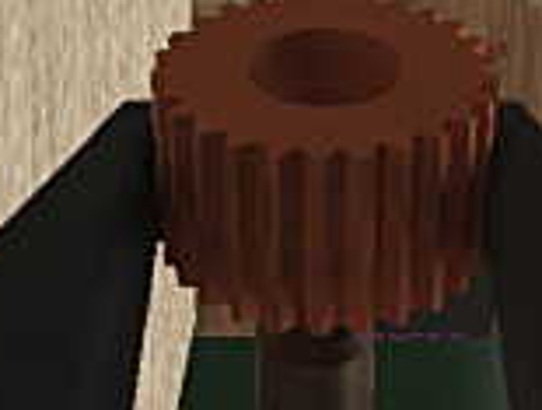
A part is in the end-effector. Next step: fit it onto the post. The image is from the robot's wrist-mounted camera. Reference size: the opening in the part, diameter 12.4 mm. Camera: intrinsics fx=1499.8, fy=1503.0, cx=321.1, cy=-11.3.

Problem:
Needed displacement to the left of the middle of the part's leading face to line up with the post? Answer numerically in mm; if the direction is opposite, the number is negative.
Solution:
0.8
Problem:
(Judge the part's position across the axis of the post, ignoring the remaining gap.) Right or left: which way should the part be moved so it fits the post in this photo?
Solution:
left
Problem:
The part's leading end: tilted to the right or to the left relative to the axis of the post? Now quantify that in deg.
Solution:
Left, 0.1°
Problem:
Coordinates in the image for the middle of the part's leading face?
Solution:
(323, 230)
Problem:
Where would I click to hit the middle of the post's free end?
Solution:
(314, 317)
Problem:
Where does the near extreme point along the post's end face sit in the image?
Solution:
(314, 347)
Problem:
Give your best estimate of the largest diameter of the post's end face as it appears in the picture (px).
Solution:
91 px
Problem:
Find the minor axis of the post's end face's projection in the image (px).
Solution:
58 px
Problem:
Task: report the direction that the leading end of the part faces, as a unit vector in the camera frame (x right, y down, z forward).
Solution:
[0.00, 0.90, 0.44]
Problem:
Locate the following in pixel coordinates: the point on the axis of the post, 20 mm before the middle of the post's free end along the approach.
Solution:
(314, 109)
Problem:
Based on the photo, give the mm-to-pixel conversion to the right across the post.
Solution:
12.0
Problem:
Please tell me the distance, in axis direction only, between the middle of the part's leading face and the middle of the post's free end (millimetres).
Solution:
8.7 mm
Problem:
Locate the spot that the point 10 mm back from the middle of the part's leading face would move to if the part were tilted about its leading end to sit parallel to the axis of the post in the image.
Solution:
(324, 124)
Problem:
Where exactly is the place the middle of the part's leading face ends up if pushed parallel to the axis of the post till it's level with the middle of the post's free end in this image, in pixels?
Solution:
(323, 317)
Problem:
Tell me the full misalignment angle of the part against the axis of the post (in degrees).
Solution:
0.2°
